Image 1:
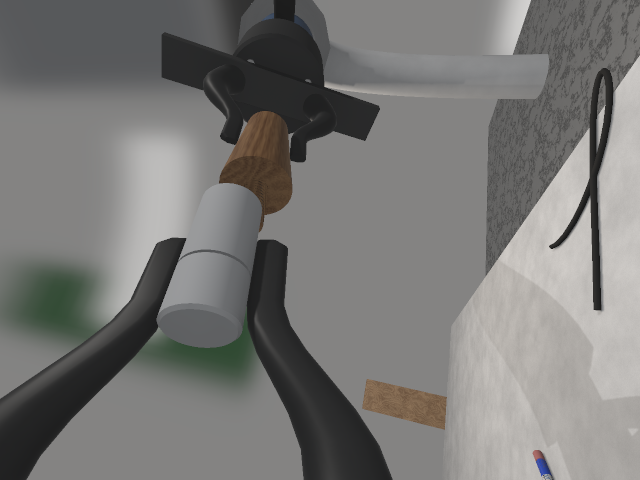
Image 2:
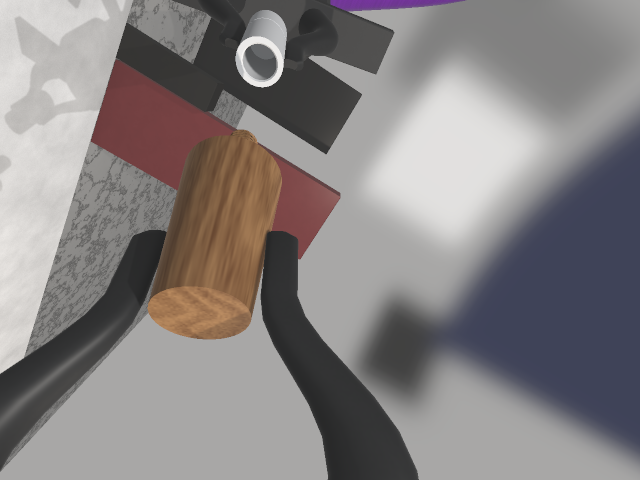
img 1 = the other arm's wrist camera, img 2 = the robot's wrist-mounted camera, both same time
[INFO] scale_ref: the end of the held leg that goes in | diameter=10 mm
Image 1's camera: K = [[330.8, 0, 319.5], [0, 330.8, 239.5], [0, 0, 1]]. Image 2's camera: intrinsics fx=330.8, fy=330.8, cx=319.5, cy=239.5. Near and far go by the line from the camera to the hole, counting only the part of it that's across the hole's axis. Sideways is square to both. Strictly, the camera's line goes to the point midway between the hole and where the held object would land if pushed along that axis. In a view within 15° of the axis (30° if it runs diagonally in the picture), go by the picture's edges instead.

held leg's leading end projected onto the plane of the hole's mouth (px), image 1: (241, 259)
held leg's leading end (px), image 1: (248, 225)
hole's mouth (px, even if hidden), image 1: (232, 207)
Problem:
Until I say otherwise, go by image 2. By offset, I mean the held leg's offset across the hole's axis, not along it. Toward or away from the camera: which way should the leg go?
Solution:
Toward the camera
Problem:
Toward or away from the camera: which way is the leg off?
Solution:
Away from the camera
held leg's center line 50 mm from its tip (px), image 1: (263, 151)
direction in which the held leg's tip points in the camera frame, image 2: [-0.04, -0.72, 0.69]
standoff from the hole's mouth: 15.9 mm
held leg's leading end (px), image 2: (243, 141)
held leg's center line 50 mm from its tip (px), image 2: (217, 246)
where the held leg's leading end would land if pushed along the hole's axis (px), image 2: (248, 120)
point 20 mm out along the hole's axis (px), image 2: (253, 86)
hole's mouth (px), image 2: (259, 63)
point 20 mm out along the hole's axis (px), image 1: (243, 166)
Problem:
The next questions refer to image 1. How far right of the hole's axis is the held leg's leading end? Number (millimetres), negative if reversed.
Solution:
+6.0
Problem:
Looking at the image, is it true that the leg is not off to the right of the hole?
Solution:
No
